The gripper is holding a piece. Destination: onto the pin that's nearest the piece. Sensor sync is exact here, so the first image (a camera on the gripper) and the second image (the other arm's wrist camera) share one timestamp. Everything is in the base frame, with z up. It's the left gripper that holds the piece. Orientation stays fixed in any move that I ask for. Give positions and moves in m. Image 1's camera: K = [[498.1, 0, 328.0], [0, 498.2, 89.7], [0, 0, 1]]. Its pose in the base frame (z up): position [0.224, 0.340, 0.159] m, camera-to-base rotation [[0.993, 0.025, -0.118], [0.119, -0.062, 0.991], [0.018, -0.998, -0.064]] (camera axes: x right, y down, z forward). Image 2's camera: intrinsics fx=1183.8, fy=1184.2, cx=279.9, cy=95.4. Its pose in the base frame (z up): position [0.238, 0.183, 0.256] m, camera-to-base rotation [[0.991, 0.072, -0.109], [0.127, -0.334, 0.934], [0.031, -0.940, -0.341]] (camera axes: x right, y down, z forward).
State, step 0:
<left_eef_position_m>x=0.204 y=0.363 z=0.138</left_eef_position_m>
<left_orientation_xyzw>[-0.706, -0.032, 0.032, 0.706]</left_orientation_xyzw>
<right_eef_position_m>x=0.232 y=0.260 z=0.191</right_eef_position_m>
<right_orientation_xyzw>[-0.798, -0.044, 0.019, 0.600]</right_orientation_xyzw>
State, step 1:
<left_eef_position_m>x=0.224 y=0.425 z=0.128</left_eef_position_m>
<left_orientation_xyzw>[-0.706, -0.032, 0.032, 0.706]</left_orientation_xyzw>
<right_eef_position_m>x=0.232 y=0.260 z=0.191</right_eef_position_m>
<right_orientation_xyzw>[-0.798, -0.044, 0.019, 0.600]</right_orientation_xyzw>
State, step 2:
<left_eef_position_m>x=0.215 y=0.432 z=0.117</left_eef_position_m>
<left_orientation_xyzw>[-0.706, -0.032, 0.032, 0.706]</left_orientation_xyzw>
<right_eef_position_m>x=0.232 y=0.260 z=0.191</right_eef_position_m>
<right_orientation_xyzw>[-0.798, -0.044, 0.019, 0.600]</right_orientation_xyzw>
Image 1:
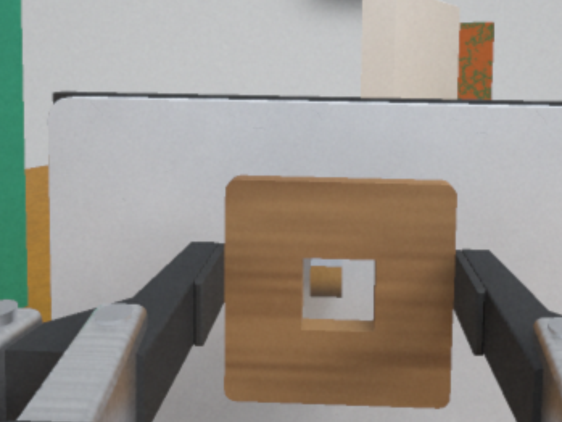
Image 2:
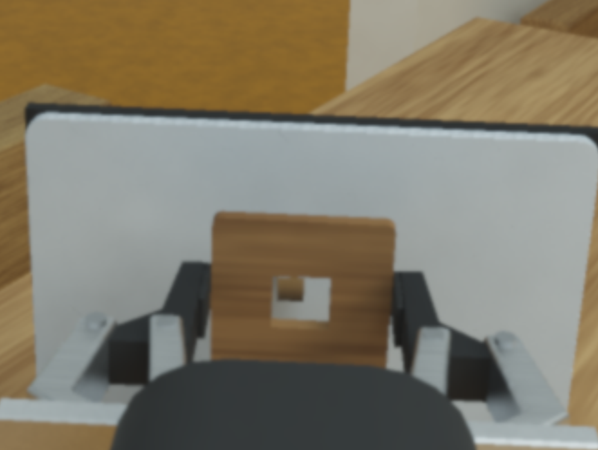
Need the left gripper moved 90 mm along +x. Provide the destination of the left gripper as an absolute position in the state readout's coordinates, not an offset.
x=0.305 y=0.432 z=0.117
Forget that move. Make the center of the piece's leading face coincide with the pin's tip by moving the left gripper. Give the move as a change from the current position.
x=-0.003 y=0.006 z=-0.002
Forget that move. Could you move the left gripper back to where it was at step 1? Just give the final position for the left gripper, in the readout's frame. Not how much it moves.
x=0.224 y=0.425 z=0.128
